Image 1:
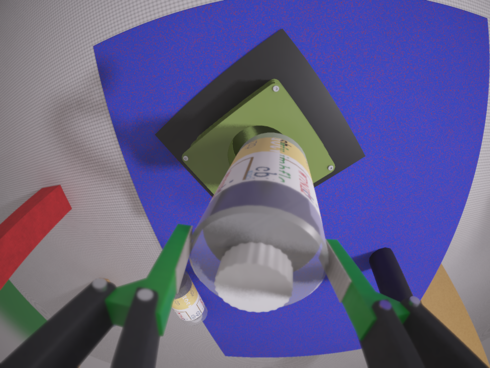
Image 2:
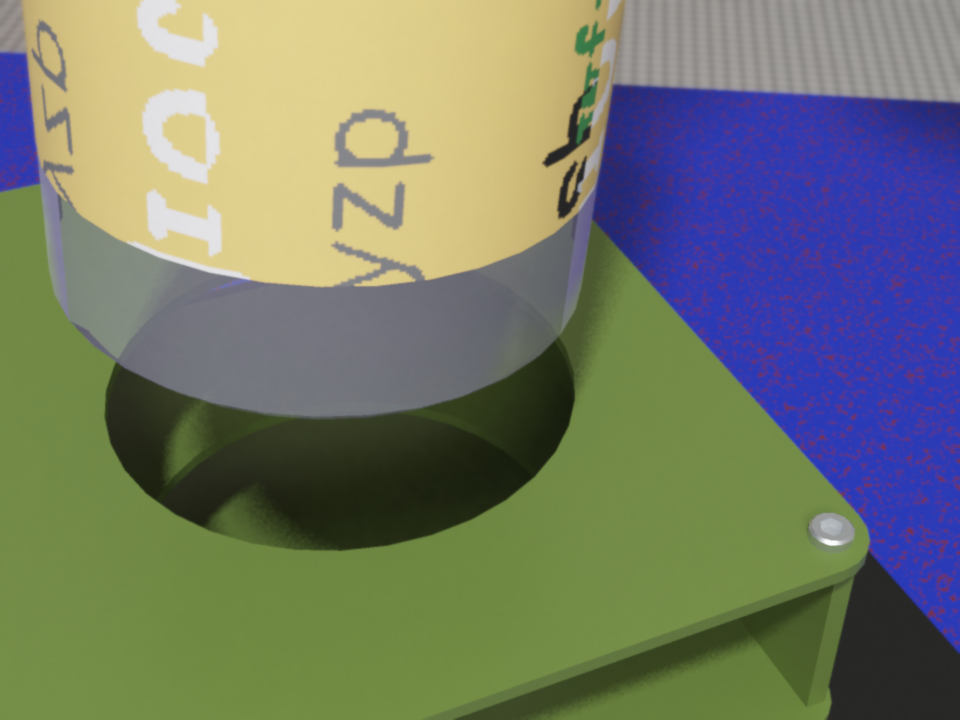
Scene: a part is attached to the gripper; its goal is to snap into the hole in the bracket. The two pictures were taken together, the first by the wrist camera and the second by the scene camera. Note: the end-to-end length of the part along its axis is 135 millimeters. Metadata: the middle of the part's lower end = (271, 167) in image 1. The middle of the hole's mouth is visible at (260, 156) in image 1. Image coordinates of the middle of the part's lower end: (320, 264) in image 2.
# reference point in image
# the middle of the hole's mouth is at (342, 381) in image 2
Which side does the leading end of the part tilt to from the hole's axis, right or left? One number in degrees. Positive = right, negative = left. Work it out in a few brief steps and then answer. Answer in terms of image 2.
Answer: Leading end at (320, 264)
30 mm back along its center line: (326, 36)
If it were straight, that would be at (304, 40)
The difference has a component of 22.6 px right
At about 9.14 px/mm, that's 22.6 / 9.14 = 2.5 mm
Its rear end leans asin(2.5 / 30) = 5° that way, so its leading end points left
Final answer: -5
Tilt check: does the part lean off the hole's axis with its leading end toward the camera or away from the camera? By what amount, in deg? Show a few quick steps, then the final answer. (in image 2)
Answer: Leading end at (320, 264)
30 mm back along its center line: (326, 36)
If it were straight, that would be at (304, 40)
The difference has a component of 3.1 px away from the camera
At about 4.19 px/mm, that's 3.1 / 4.19 = 0.7 mm
Its rear end leans asin(0.7 / 30) = 1° that way, so its leading end points toward the camera
Final answer: toward, 1 degree
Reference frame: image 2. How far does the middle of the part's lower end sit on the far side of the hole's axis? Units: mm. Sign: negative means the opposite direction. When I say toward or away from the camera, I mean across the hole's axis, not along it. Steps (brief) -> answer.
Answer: Image 2: leading end at (320, 264), hole at (342, 381)
Image 1: leading end at (271, 167), hole at (260, 156)
Let g be the gap along the axis, d the offset away from image 2's camera, and s the offset to the right in image 2
s ≈ -1.7 mm
In image 2 it looks 14.5 mm out along the axis: 0.77 g + 0.64 d = 14.5
In image 1 it looks 11.0 mm across the axis (right is positive): -0.9 d - 0.43 s = 11.0
Solving: g = 28.3 mm, d = -11.4 mm
Final answer: -11.4
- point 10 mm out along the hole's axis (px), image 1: (259, 161)
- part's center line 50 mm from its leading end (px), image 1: (267, 193)
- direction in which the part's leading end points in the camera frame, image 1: [0.15, -0.43, 0.89]
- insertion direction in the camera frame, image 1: [0.09, -0.49, 0.86]
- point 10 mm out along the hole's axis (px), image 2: (338, 324)
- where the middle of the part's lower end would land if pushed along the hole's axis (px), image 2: (332, 436)
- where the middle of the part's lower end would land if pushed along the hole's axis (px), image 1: (271, 155)
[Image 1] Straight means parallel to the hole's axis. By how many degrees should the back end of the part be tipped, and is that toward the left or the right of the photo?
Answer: 3°, toward the right.
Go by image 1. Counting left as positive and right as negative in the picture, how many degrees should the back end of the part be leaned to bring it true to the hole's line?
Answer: -3°
